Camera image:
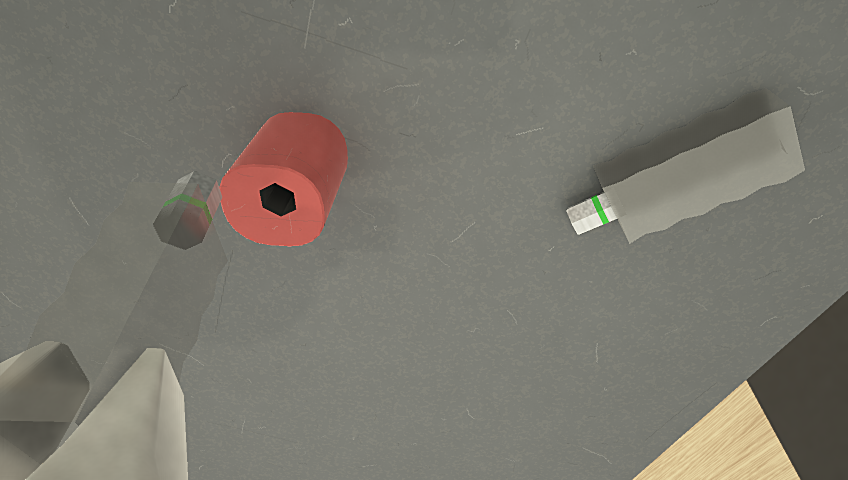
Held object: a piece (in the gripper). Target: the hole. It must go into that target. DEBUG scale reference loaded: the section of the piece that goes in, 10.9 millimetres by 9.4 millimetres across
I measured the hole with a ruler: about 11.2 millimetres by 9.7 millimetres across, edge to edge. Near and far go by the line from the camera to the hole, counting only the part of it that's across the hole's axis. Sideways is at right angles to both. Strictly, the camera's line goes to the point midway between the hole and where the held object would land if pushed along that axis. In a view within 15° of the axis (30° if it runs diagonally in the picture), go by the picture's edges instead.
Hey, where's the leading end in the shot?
(201, 187)
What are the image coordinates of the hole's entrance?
(278, 200)
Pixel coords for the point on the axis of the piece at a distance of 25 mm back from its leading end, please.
(163, 260)
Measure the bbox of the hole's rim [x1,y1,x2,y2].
[259, 183, 296, 215]
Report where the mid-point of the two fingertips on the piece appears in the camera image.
(118, 367)
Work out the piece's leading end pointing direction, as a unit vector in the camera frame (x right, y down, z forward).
[0.02, -0.71, 0.70]
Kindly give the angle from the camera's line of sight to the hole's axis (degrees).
38
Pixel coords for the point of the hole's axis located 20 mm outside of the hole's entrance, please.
(254, 243)
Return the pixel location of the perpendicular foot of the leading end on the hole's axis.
(265, 222)
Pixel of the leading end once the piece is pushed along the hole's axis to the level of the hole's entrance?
(218, 166)
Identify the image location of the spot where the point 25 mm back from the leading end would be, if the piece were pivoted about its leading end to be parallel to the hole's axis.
(152, 247)
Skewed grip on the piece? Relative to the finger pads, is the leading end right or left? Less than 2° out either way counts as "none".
left
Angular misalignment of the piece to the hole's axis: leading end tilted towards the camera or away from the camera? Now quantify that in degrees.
5° towards
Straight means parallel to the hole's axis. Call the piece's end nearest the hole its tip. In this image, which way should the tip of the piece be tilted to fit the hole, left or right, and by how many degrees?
Right, 8 degrees
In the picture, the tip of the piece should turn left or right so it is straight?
right
